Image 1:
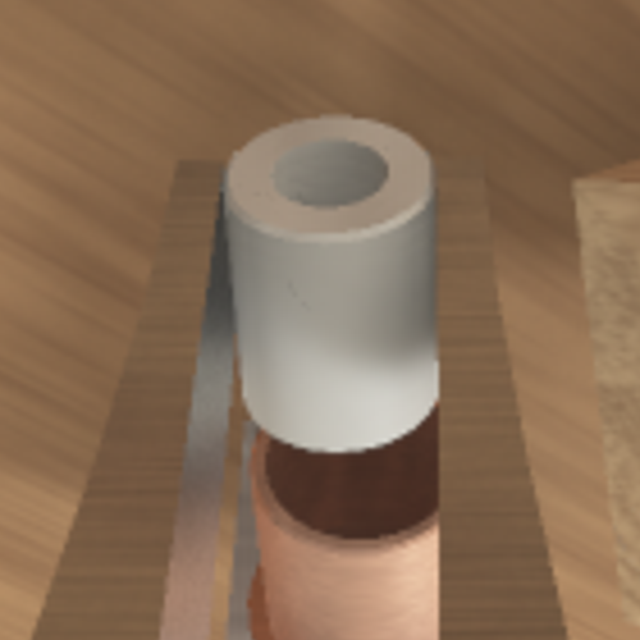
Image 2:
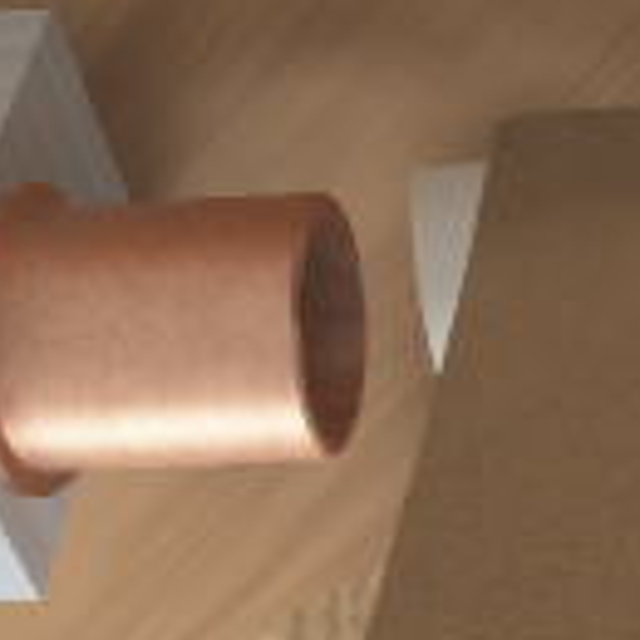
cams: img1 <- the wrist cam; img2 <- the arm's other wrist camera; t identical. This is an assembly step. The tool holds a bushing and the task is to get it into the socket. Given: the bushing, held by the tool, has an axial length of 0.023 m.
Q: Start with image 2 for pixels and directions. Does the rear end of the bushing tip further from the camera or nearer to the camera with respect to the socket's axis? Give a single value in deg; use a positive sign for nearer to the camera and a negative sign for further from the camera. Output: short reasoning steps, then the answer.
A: If it were straight, the bushing would be seen about 77° from end-on
It's seen about 83° from end-on
Its rear end leans 83 - 77 = 6° further from the camera, so its leading end points nearer to the camera
Answer: -6

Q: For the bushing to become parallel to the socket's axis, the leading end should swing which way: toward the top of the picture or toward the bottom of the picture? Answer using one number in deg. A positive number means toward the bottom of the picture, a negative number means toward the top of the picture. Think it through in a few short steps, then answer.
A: Leading end at (432, 282)
10 mm back along its center line: (557, 262)
If it were straight, that would be at (557, 276)
The difference has a component of 13.8 px toward the top of the picture
At about 12.63 px/mm, that's 13.8 / 12.63 = 1.1 mm
Its rear end leans asin(1.1 / 10) = 6° that way, so its leading end points toward the bottom of the picture
Answer: -6
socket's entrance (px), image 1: (363, 457)
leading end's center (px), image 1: (341, 382)
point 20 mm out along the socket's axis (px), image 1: (355, 313)
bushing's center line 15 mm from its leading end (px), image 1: (334, 251)
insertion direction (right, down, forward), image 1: [0.00, 0.72, 0.70]
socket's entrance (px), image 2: (333, 324)
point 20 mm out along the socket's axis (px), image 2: (584, 312)
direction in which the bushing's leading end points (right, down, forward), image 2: [-0.99, 0.15, -0.05]
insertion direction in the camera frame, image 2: [-1.00, 0.05, 0.06]
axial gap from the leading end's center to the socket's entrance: 8.0 mm
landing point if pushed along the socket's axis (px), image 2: (333, 287)
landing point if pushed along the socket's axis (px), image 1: (345, 437)

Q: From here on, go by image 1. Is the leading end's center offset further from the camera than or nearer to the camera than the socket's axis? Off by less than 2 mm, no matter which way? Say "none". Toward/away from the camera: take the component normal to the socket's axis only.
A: further
